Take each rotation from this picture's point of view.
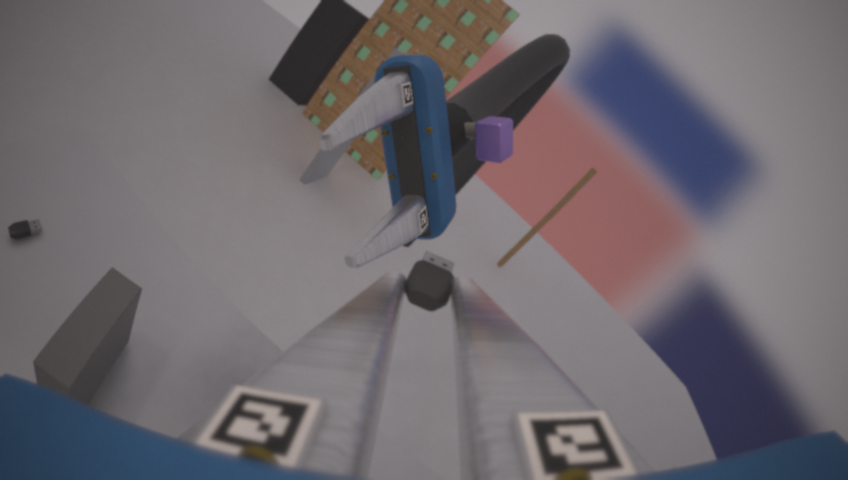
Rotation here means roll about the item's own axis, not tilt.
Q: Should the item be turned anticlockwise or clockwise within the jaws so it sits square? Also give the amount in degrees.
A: 18 degrees anticlockwise
